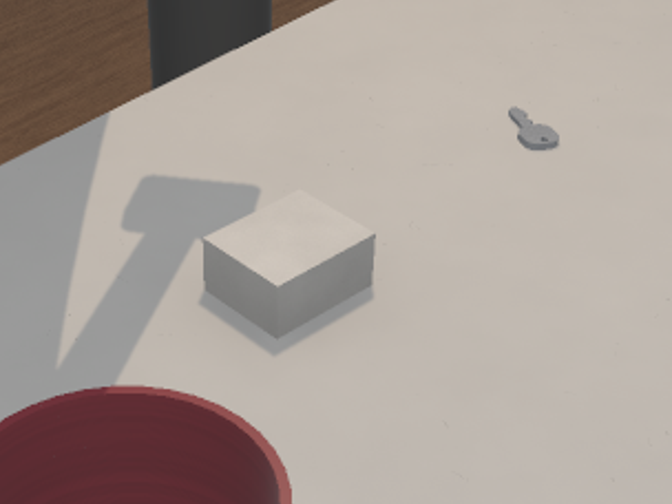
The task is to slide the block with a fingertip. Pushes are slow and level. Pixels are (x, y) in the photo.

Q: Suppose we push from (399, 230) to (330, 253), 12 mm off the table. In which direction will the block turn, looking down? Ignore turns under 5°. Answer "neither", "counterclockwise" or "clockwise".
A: neither
